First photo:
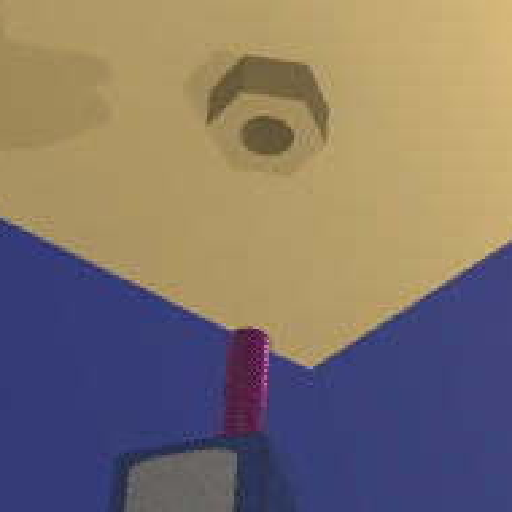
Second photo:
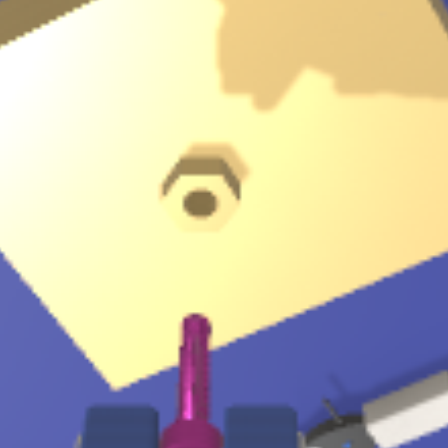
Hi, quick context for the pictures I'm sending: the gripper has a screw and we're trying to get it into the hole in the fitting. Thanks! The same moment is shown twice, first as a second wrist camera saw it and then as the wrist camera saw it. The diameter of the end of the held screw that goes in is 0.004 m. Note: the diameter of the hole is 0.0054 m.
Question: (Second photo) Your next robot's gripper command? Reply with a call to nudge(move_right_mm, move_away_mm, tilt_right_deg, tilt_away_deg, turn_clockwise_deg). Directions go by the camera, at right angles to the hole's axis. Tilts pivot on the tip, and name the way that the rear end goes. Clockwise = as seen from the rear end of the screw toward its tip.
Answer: nudge(0.0, -0.1, 0, 0, 0)
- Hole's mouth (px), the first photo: (266, 136)
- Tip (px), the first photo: (249, 338)
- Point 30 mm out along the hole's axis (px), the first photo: (243, 399)
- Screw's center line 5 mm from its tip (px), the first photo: (245, 385)
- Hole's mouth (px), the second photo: (200, 203)
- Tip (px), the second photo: (196, 324)
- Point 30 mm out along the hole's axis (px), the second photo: (194, 362)
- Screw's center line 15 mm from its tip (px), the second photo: (192, 419)
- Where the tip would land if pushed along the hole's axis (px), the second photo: (200, 204)
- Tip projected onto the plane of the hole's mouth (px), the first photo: (267, 135)
